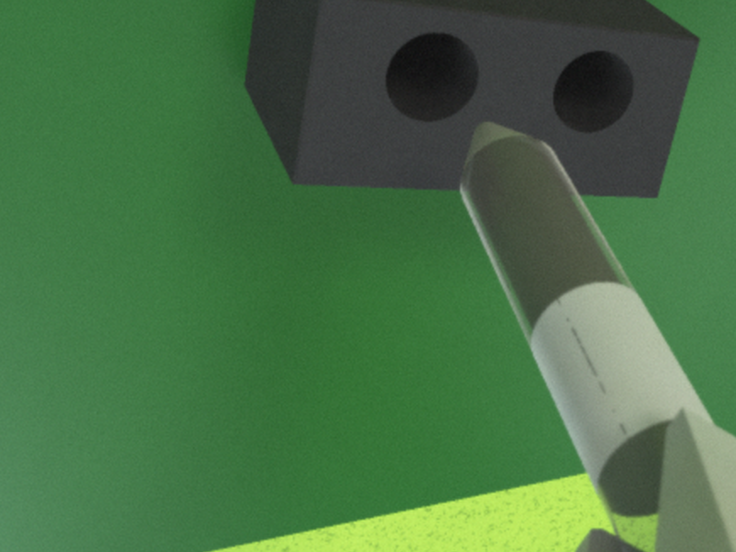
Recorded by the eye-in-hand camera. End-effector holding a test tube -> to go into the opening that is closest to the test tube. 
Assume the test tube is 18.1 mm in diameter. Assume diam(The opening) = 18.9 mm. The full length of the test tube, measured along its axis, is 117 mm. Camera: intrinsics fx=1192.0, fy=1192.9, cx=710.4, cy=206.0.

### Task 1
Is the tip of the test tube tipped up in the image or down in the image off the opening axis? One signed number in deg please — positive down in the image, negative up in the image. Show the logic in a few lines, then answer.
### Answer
Tip at (486, 132)
50 mm back along its center line: (571, 296)
If it were straight, that would be at (593, 258)
The difference has a component of 33.1 px down in the image
At about 5.4 px/mm, that's 33.1 / 5.4 = 6.1 mm
Its rear end leans asin(6.1 / 50) = 7° that way, so its tip points up in the image
Answer: -7
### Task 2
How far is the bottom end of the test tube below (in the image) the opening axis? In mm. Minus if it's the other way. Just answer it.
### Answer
3.0
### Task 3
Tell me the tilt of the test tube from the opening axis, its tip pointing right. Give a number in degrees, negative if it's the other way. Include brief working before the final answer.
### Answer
Tip at (486, 132)
50 mm back along its center line: (571, 296)
If it were straight, that would be at (593, 258)
The difference has a component of 23.5 px left
At about 6.17 px/mm, that's 23.5 / 6.17 = 3.8 mm
Its rear end leans asin(3.8 / 50) = 4° that way, so its tip points right
Answer: 4
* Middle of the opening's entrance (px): (433, 77)
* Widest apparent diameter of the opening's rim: 95 px
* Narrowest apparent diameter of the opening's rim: 86 px
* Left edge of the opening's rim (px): (386, 87)
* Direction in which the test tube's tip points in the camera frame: [-0.40, -0.56, 0.73]
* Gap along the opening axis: 22.4 mm
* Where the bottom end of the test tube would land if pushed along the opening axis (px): (449, 88)
